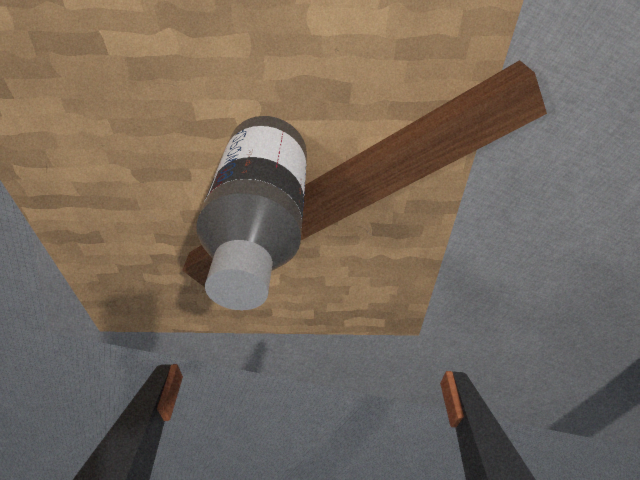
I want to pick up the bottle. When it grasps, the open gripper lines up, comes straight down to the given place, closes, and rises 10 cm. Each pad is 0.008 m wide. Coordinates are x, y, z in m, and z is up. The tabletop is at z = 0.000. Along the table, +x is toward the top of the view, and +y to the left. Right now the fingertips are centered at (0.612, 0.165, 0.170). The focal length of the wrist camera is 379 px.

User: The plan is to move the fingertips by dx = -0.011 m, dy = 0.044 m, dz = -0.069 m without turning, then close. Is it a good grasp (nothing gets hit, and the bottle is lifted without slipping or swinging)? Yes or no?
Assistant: Yes
